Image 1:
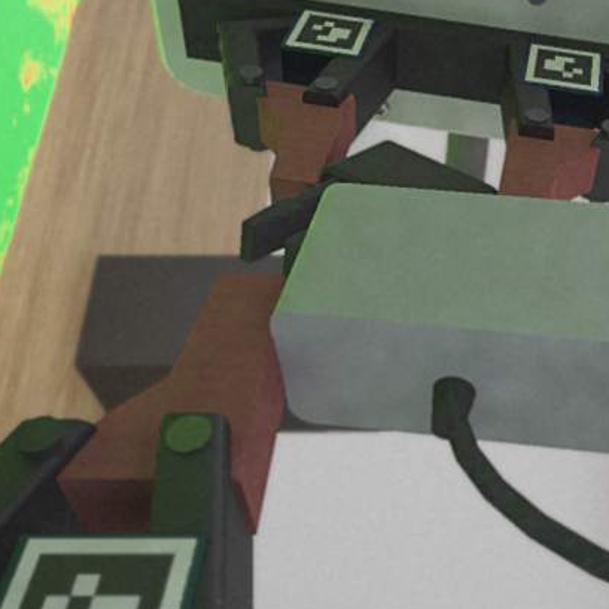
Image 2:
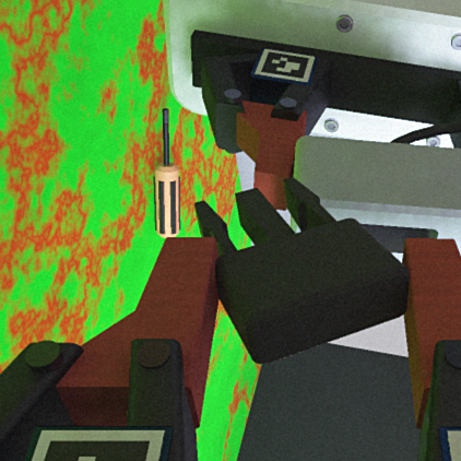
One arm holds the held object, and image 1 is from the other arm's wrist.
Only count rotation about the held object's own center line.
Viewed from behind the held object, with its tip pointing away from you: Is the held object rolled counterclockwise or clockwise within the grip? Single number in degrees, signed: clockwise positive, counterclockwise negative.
-5
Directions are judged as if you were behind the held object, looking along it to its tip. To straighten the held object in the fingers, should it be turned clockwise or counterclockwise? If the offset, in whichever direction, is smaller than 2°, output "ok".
clockwise
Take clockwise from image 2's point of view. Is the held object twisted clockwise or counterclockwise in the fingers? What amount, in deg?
counterclockwise, 5°
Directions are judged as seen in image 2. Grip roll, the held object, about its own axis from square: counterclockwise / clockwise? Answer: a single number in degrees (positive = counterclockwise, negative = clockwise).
5
